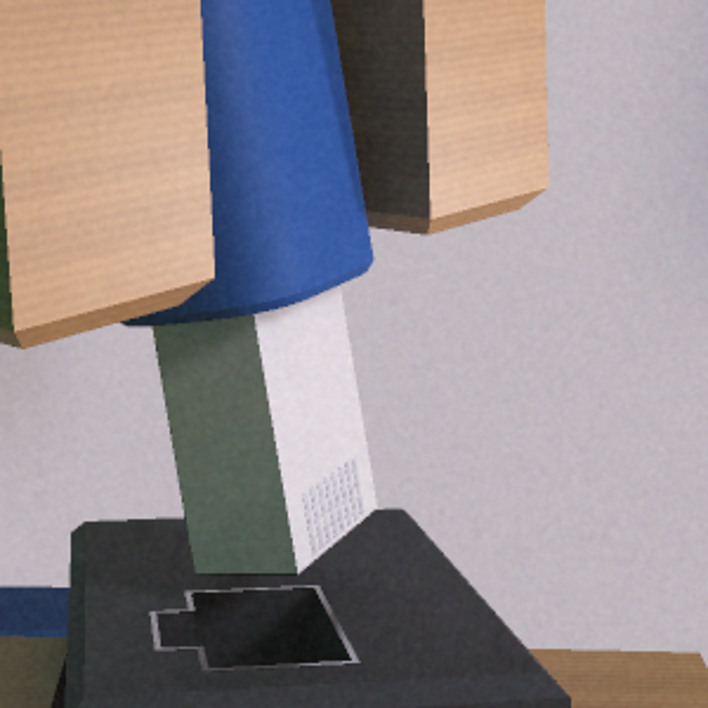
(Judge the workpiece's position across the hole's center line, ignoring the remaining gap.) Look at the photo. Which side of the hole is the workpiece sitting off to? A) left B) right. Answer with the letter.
B
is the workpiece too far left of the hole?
no
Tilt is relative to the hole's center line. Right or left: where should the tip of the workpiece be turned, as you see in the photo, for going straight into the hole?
left
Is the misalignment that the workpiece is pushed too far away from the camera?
Yes
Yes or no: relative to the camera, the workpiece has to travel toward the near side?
Yes
